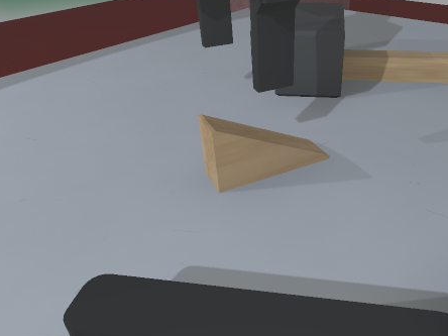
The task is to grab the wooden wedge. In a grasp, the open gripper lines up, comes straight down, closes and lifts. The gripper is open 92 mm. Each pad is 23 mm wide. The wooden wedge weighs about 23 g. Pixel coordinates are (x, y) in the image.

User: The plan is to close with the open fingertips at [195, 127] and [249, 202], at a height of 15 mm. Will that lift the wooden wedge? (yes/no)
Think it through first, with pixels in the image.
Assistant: Way in: clear.
The fingers overlap it by 25 mm from their tips.
Width at the pads: 22 mm
Once gripped, the pads press on it head-on.
Weight: about 23 g
Center of mass: [251, 151], 21 mm horizontally from the middle of where it's gripped
The pads can hold that.
Answer: yes
